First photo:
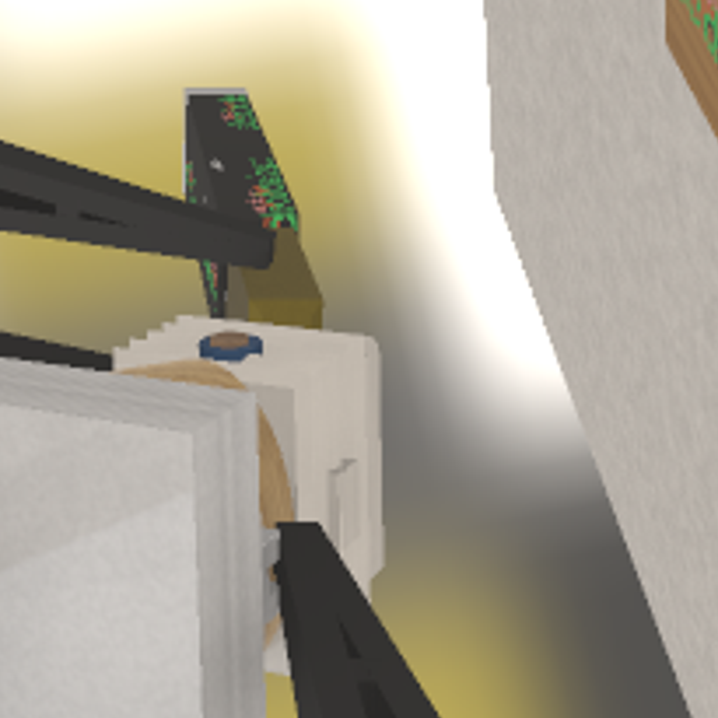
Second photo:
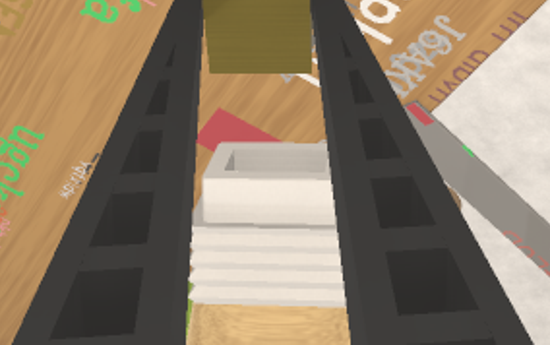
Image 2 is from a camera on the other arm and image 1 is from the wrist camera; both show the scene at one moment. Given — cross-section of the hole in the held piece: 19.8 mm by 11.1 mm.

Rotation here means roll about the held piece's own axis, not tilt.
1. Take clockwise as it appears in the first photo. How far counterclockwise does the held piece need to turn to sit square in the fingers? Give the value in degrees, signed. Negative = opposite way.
-4

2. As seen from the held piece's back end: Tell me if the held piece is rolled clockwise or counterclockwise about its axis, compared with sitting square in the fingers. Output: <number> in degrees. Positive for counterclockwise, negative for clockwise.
4
